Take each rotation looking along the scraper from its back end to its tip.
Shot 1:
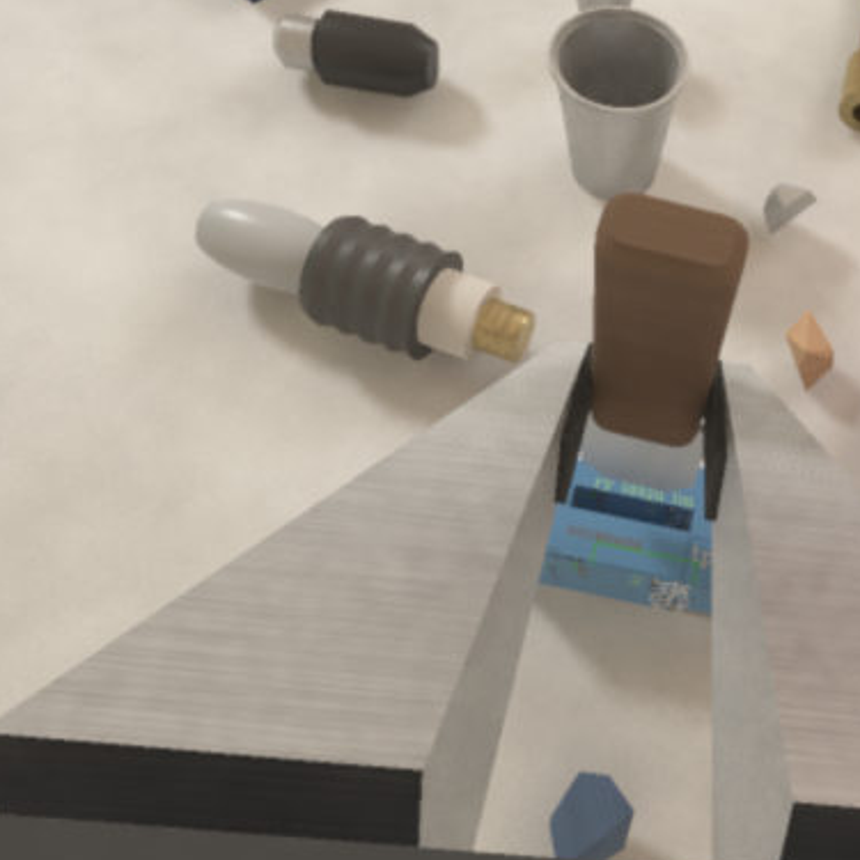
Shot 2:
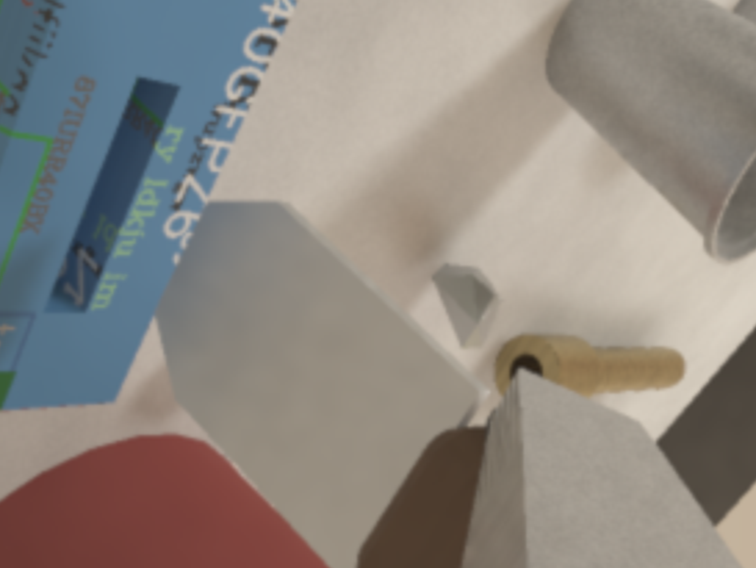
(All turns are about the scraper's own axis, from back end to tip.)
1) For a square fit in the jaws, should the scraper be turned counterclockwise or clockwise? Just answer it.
Counterclockwise
